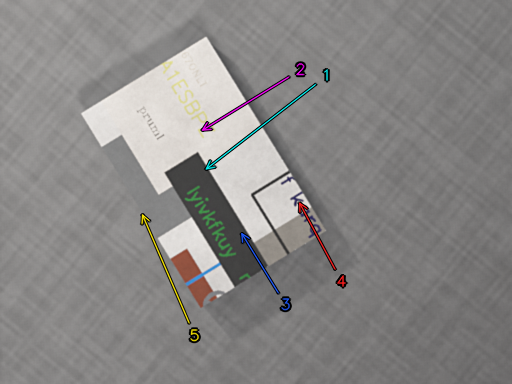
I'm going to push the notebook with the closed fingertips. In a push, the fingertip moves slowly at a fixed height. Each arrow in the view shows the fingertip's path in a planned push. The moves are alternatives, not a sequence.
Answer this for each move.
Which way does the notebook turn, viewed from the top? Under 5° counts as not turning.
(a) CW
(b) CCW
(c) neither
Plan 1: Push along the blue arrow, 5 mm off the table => c
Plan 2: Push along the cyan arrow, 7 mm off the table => c
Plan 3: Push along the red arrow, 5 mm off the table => b
